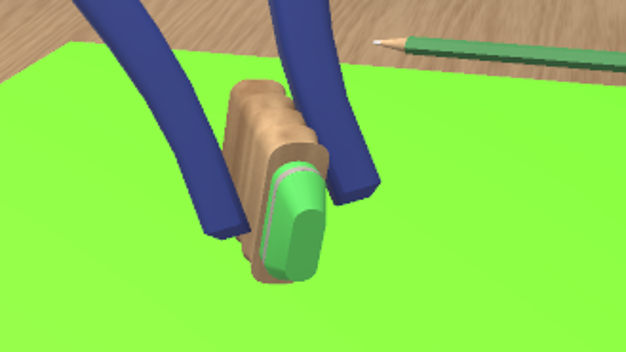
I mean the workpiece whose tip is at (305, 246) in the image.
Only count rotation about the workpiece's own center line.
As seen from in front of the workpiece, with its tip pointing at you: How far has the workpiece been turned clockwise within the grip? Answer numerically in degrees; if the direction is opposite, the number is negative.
21
